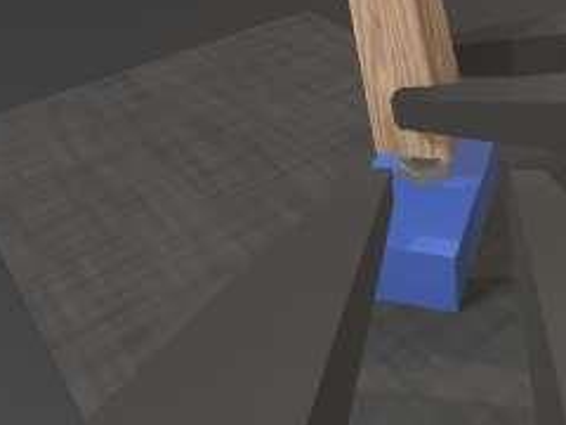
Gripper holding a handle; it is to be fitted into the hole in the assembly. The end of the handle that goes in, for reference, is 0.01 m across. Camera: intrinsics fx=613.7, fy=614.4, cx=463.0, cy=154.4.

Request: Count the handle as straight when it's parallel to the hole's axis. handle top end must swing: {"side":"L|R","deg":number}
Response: {"side":"R","deg":6}
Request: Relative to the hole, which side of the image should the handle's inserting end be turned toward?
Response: Left
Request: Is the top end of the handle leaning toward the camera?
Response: Yes
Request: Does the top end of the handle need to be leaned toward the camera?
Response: No
